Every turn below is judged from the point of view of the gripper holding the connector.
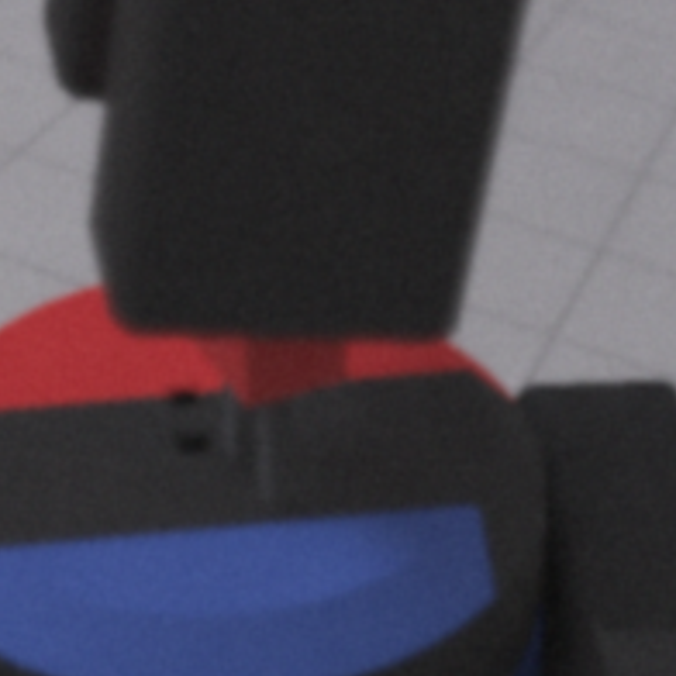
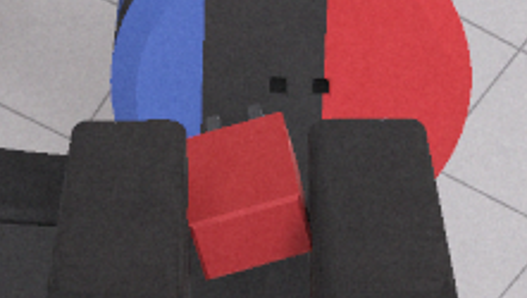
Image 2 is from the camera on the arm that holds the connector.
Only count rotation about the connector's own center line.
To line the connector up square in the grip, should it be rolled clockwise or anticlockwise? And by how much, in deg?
clockwise, 15 degrees
